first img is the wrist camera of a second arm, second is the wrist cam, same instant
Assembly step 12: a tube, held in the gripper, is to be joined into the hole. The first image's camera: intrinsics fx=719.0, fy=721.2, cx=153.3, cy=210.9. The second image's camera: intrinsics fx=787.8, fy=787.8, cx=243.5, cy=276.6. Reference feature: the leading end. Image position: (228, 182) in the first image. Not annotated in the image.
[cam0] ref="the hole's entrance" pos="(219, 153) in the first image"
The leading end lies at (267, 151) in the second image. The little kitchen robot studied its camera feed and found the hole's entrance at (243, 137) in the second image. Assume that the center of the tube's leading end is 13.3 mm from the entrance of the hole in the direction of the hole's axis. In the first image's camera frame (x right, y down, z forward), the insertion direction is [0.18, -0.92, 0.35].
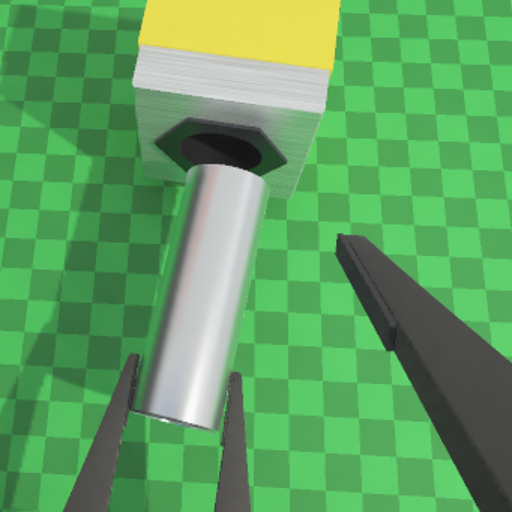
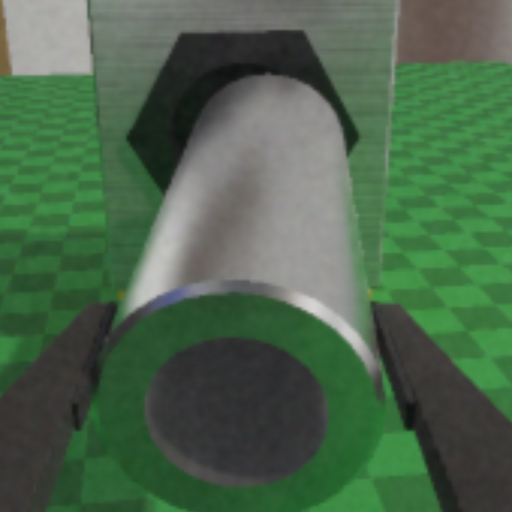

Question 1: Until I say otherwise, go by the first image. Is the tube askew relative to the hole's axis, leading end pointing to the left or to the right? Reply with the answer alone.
right

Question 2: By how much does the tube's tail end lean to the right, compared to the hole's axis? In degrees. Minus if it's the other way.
-3.7

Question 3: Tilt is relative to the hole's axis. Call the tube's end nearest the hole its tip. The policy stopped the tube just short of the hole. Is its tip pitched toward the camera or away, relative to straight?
Its tip is pitched toward the camera.

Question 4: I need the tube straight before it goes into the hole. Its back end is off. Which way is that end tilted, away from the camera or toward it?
Away from the camera.
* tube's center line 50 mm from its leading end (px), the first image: (204, 288)
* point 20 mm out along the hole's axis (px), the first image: (213, 193)
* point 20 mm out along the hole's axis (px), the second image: (243, 158)
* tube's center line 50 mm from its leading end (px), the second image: (257, 232)
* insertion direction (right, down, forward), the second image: [0.00, -0.41, 0.91]
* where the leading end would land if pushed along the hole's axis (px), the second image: (266, 137)
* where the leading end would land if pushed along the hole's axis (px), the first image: (232, 155)
